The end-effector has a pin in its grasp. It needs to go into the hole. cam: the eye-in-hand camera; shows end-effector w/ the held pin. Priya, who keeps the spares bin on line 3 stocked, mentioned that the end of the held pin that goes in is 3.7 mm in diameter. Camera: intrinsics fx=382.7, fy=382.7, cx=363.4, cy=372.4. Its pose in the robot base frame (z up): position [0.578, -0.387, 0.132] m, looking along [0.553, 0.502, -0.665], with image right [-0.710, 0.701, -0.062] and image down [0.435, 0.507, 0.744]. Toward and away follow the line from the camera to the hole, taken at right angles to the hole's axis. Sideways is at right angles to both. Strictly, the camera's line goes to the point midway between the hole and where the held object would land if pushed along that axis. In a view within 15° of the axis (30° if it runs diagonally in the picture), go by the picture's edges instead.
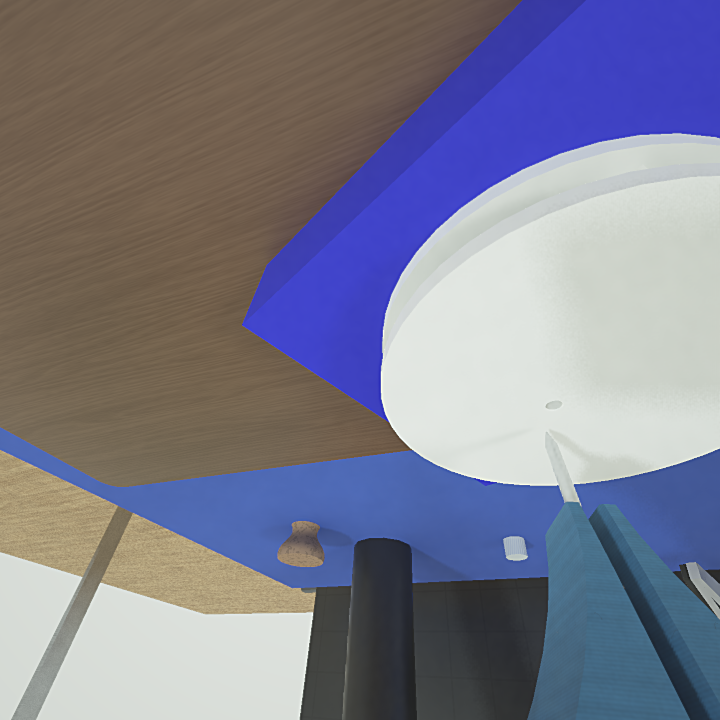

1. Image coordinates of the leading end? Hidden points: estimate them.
[546, 432]
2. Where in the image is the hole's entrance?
[554, 405]
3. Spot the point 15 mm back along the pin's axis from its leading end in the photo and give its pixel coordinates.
[560, 471]
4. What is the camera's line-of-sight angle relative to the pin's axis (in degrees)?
52
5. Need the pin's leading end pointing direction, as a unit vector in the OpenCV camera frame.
[0.08, -0.65, 0.76]
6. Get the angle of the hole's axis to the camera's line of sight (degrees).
56
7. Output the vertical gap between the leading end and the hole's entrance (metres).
0.003
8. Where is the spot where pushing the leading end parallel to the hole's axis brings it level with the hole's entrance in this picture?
[543, 424]
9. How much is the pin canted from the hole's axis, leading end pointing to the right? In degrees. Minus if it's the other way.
-3
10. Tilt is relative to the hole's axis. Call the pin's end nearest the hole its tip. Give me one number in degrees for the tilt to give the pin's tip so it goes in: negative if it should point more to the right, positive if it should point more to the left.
-3°
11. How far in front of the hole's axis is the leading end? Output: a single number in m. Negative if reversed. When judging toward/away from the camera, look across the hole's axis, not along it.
-0.009
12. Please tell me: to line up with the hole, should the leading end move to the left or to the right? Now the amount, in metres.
0.004 m right
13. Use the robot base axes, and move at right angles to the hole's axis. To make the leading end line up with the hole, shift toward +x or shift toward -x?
-x
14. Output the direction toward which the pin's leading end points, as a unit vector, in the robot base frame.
[0.08, 0.11, -0.99]
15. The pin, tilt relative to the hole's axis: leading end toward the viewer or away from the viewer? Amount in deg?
7° away
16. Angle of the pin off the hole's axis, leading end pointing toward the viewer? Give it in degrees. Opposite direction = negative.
-7
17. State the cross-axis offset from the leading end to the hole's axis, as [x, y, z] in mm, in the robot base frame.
[-6.8, -7.5, 0.0]
